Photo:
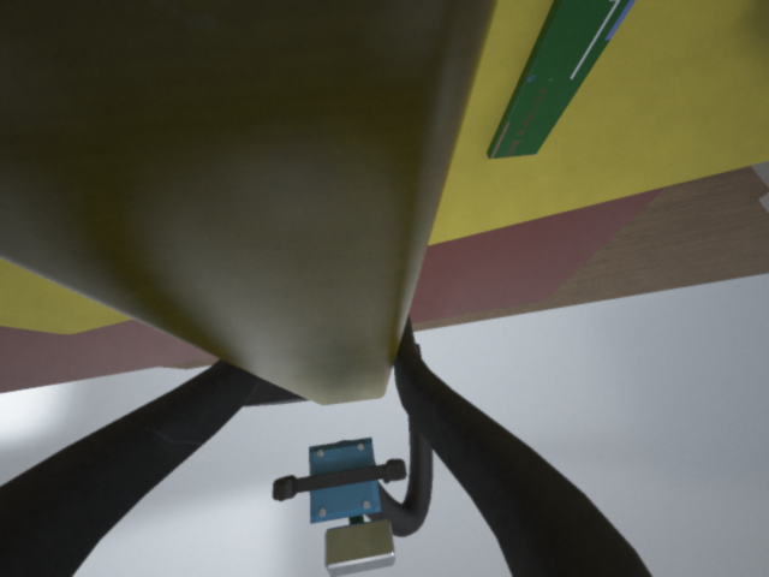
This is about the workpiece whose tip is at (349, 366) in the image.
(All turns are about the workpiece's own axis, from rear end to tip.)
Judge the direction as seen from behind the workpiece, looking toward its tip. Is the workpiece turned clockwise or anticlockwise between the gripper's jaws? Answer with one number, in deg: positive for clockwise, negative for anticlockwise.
-7

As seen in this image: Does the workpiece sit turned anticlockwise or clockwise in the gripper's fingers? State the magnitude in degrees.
7° anticlockwise

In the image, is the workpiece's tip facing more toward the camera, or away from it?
Away
